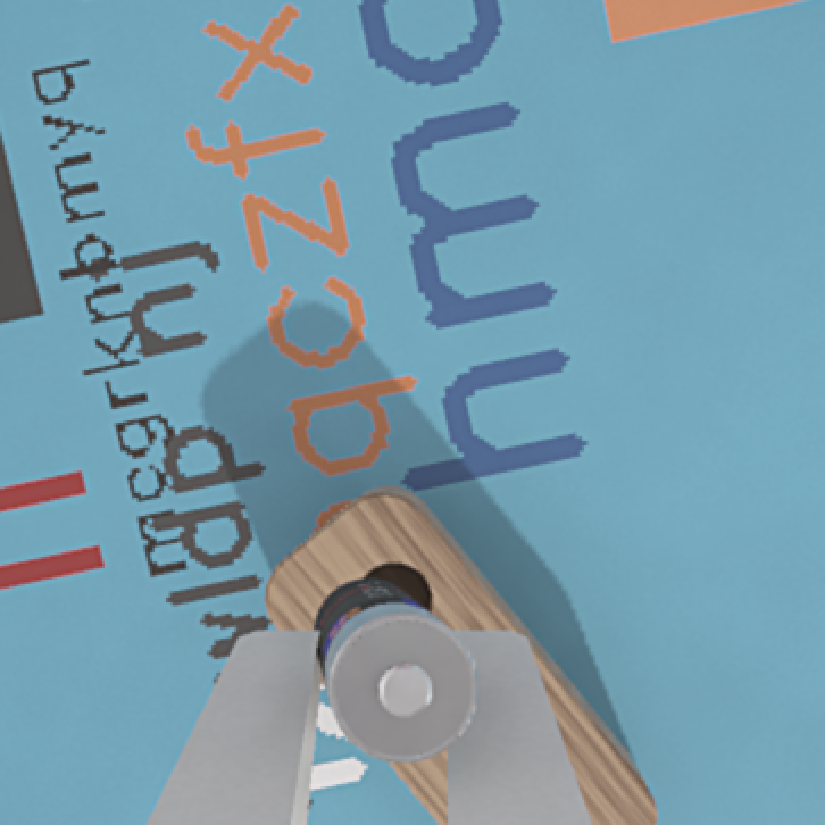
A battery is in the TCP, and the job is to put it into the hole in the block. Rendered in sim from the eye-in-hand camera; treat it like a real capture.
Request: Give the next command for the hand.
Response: Swing the battery's tail end 6.3° left and 2.8° down in the image, pivoting on its tip. Move the battery 5.0 mm down in the image. Then push it straight in.
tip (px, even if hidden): (367, 631)
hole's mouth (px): (394, 601)
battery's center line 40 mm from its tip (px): (399, 681)
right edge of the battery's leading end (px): (418, 630)
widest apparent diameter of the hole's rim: 78 px
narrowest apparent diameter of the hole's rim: 77 px
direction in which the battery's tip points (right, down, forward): [-0.11, -0.06, 0.99]
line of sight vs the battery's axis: 6.2°

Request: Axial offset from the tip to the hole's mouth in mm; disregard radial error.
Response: Unclear when looking along the axis: about 62 to 85 mm. A side view would settle it.
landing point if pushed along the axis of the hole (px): (391, 565)
